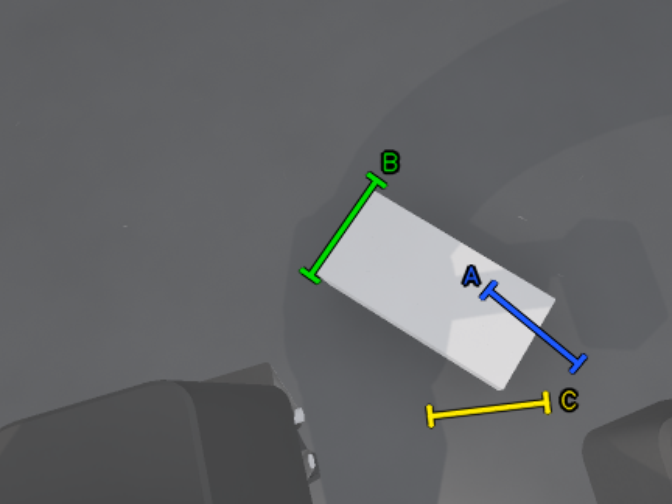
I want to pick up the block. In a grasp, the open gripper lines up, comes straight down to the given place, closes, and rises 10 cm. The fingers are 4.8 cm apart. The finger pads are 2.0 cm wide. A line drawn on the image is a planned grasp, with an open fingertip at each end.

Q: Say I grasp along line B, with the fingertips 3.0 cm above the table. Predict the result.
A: It's held firmly, and lifts cleanly.
